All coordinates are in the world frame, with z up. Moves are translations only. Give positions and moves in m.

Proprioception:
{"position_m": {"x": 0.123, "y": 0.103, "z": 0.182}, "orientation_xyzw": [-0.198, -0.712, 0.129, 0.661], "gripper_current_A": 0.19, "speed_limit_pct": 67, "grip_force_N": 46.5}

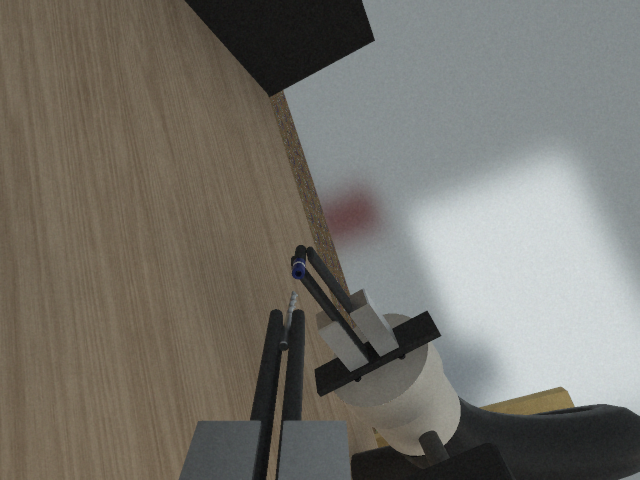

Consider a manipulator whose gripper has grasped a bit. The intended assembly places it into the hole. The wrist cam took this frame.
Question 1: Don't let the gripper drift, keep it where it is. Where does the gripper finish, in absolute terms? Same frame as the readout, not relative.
{"x": 0.123, "y": 0.103, "z": 0.182}
